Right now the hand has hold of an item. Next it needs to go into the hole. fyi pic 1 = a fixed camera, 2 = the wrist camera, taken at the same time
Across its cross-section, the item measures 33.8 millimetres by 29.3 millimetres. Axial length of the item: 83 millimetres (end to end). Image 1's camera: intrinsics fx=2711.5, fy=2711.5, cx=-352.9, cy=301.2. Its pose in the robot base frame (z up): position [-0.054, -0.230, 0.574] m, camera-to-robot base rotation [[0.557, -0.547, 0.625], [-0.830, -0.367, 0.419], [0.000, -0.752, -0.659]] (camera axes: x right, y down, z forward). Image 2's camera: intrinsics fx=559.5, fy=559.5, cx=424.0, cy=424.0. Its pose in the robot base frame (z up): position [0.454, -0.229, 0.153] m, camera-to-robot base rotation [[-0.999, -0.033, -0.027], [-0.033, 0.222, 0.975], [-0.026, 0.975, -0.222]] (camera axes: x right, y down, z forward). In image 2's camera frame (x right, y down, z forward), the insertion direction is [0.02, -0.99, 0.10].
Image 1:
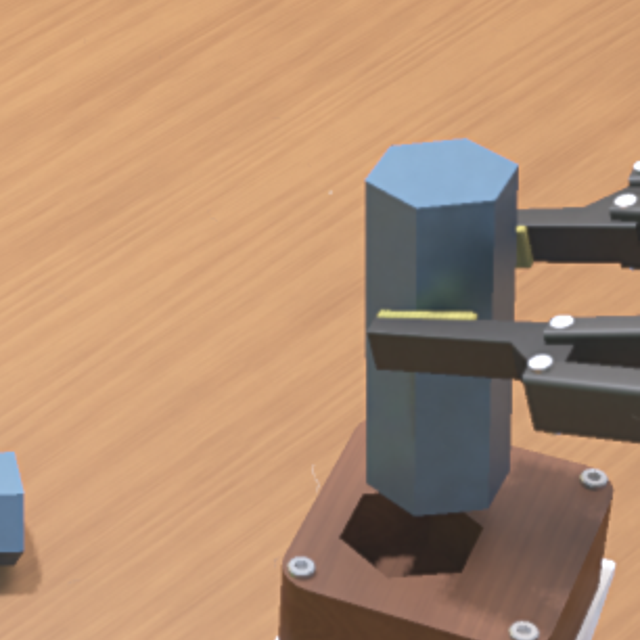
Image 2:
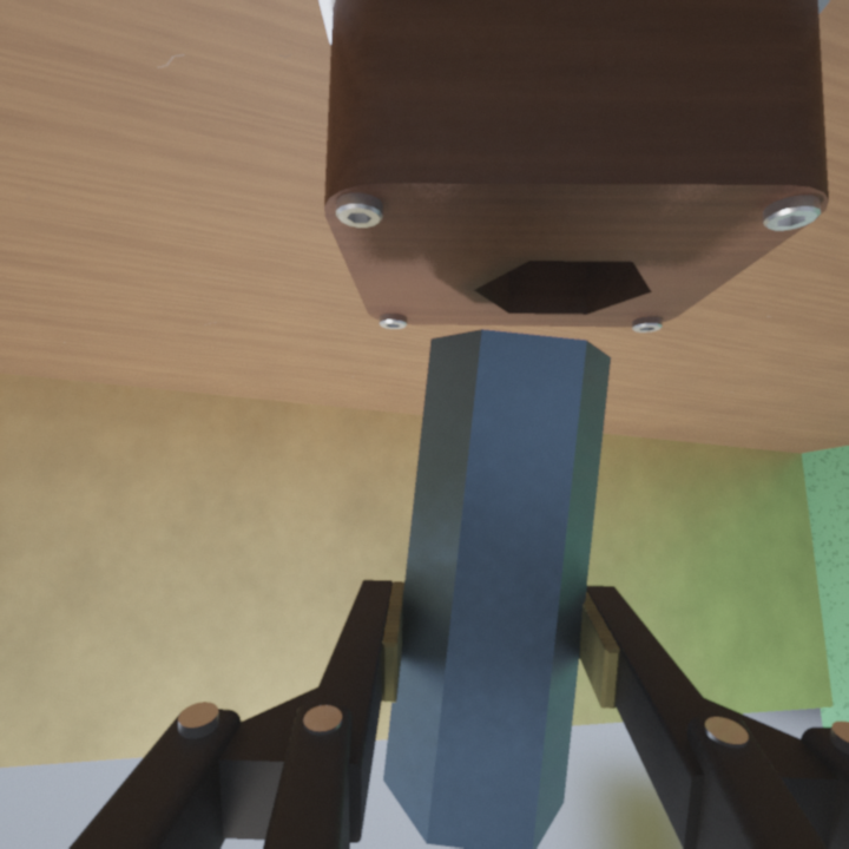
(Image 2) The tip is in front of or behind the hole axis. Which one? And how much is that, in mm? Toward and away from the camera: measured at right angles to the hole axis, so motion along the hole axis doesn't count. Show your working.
Image 2: tip at (520, 347), hole at (562, 291)
Image 1: tip at (437, 477), hole at (411, 532)
Let g be the gap along the axis, d the offset away from image 2's camera, and s the offset to the right in image 2
s ≈ -7.7 mm
In image 2 it looks 9.9 mm out along the axis: 0.95 g + 0.33 d + 0.01 s = 9.9
In image 1 it looks 5.0 mm across the axis (right is positive): -1.0 d - 0.08 s = 5.0
Solving: g = 12.0 mm, d = -4.4 mm
So: In front, 4.4 mm

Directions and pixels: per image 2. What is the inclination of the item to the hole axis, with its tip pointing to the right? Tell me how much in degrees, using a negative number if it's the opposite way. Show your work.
Tip at (520, 347)
50 mm back along its center line: (492, 614)
If it were straight, that would be at (519, 623)
The difference has a component of 28.6 px to the left
At about 5.55 px/mm, that's 28.6 / 5.55 = 5.2 mm
Its rear end leans asin(5.2 / 50) = 6° that way, so its tip points to the right
So: 6

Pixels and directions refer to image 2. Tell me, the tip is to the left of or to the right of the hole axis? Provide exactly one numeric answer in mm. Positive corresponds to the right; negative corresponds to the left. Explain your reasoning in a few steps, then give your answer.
Tip at (520, 347), hole at (562, 291)
Gap along the axis ≈ 12.1 mm
Pushed straight in, it lands at (521, 285)
Its miss has a component of 41.2 px to the left
Scale that way ≈ 5.33 px/mm
Offset = 41.2 / 5.33 = 7.7 mm
So: -7.7

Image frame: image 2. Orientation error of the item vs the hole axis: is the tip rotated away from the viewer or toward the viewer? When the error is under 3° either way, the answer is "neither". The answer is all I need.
Toward

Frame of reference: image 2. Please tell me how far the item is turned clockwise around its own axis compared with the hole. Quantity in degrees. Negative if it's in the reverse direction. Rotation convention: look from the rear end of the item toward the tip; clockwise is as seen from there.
1
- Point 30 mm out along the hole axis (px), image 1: (419, 438)
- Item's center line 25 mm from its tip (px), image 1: (439, 389)
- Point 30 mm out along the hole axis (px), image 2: (562, 445)
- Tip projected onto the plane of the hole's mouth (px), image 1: (434, 514)

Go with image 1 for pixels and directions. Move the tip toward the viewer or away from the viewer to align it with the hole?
Toward

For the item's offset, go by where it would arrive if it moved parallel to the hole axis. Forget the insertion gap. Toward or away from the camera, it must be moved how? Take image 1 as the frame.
Toward the camera
